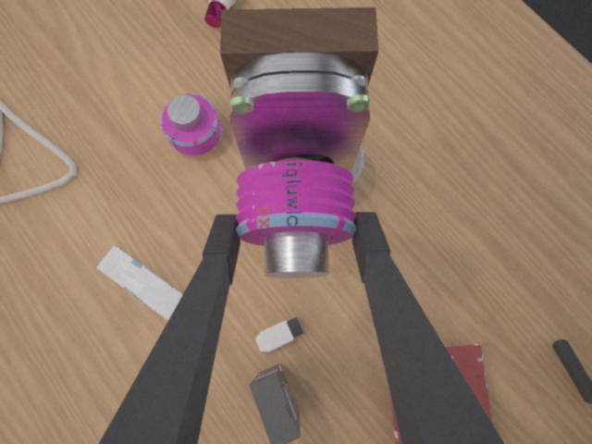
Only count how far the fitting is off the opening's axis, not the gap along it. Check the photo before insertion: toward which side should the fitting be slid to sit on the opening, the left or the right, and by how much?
The right, 4.9 mm
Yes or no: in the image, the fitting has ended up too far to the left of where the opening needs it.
Yes
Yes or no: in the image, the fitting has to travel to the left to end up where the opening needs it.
No
